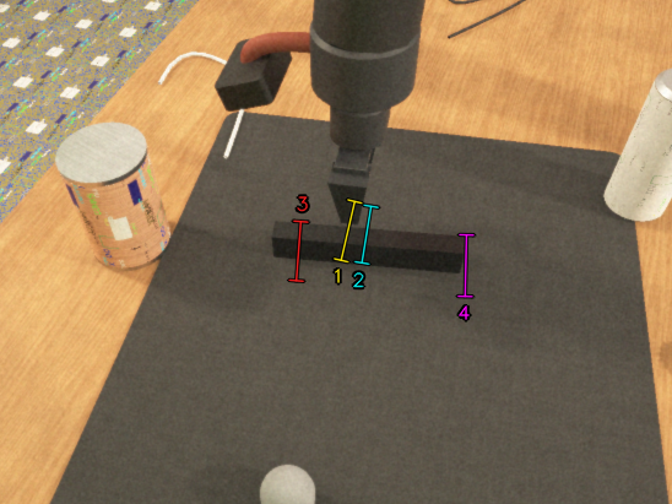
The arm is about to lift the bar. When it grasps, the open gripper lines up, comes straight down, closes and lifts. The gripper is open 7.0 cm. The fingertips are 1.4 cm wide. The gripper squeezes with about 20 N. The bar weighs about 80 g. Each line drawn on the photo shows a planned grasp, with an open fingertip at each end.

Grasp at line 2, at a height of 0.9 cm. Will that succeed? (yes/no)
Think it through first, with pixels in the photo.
Open fingertips: (361, 262) and (371, 206)
Way in: clear.
The fingers overlap it by 1.8 cm from their tips.
Width at the pads: 1.9 cm
Once gripped, the pads press on it head-on.
Weight: about 80 g
Center of mass: (366, 246), 0.2 cm horizontally from the middle of where it's gripped
The pads can hold that.
Answer: yes
